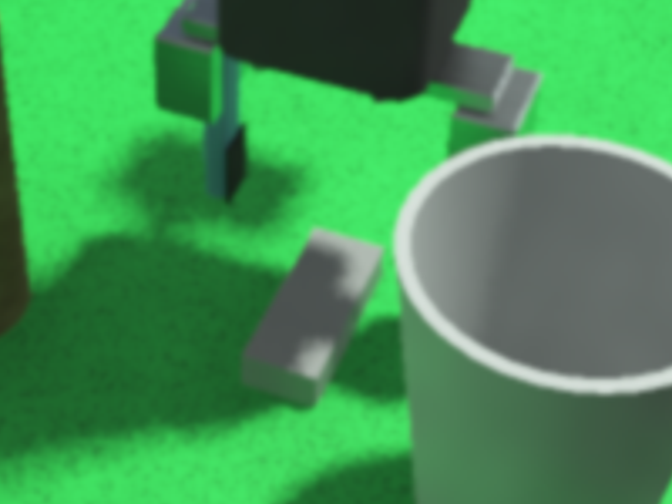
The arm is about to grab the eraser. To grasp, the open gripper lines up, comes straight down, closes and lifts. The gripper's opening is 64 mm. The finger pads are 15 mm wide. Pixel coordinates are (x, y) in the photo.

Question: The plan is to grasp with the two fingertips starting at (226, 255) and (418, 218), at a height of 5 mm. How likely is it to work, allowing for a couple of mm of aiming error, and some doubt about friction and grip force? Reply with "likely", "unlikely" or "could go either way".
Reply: unlikely
